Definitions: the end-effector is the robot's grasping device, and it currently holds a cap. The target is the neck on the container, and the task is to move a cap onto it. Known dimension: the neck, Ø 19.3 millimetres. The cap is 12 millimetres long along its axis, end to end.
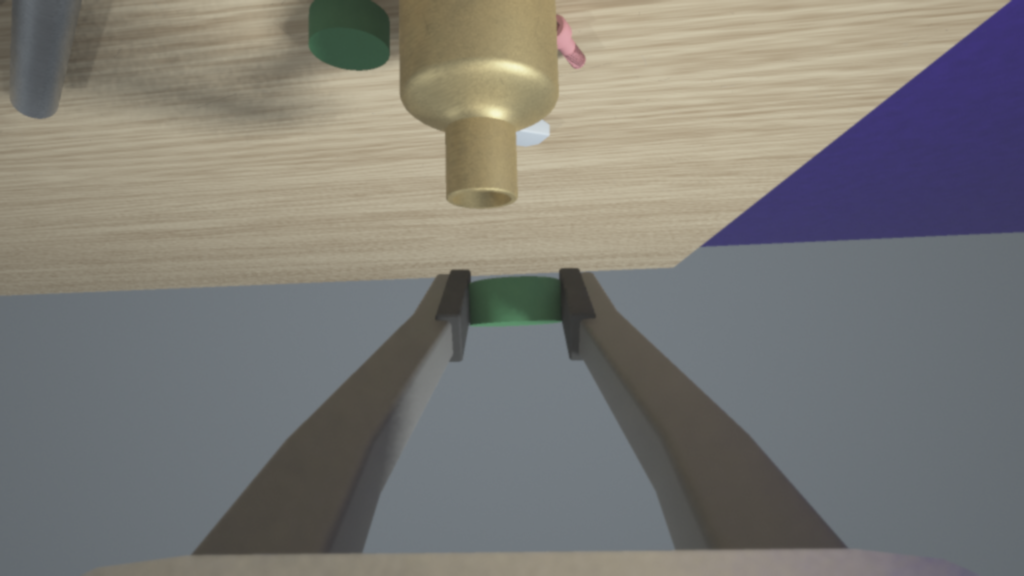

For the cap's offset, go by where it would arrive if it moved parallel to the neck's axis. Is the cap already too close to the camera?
No

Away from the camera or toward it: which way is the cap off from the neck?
away

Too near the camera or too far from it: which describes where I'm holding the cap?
Too far from it.

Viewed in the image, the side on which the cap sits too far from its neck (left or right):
Right
